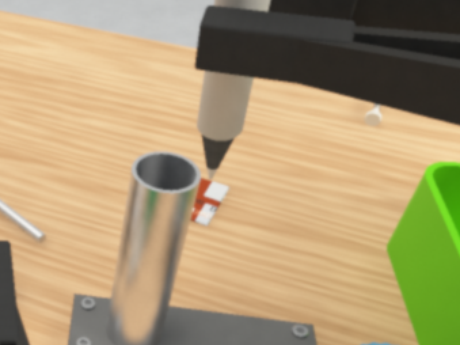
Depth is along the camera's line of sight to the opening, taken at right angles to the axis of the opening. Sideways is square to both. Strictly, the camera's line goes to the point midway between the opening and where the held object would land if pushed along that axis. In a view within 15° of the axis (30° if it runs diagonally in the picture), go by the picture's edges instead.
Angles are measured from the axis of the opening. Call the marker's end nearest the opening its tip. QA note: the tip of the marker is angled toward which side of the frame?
Right

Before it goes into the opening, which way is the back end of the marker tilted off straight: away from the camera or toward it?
The back end is tilted 9° toward the camera.

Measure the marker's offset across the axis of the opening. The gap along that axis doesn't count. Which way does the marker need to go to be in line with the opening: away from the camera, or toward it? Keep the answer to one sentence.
It needs to go away from the camera.

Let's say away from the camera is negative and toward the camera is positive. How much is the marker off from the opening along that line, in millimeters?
+8 mm

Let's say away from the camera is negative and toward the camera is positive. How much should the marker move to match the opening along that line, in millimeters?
-8 mm

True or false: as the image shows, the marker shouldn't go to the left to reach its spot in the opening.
False

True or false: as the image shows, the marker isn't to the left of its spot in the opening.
True

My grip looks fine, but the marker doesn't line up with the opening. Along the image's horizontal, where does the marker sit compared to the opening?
To the right of it.
